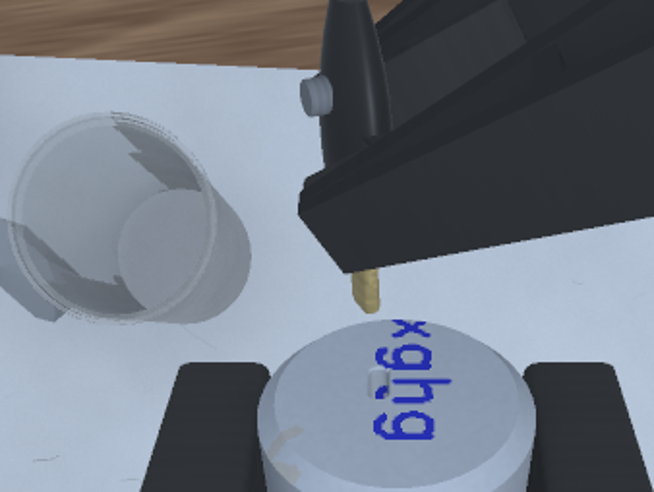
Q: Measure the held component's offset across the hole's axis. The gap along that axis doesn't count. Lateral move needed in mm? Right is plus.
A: 1.0 mm
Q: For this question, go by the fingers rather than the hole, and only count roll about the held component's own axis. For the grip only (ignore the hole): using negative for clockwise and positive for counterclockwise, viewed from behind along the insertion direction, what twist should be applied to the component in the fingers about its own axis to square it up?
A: -25.7°
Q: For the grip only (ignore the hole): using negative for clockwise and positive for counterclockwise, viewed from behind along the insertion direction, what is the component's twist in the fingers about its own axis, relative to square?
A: 25.7°
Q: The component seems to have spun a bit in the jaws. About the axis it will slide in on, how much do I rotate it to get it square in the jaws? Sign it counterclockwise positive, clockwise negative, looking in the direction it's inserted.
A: -25.7°
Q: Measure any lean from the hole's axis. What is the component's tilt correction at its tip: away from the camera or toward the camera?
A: The tip needs 7.4° away from the camera.
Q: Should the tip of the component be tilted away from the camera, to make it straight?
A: Yes
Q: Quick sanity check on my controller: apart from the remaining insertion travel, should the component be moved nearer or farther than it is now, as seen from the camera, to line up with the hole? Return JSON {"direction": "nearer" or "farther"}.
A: {"direction": "nearer"}
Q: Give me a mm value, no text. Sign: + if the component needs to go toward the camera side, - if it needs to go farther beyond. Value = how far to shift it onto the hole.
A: 2.4
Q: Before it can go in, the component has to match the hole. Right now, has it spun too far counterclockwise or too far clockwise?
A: counterclockwise
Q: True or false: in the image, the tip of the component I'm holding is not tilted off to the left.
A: True
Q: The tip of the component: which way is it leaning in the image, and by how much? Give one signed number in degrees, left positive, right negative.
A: -1.6°
